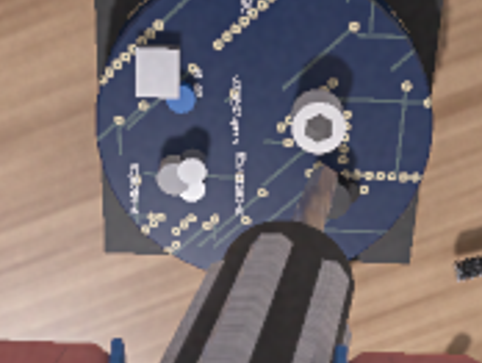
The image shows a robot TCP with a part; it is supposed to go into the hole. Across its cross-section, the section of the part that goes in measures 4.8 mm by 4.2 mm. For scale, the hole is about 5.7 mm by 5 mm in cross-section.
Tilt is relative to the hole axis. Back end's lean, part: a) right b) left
b
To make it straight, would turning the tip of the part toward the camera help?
Yes
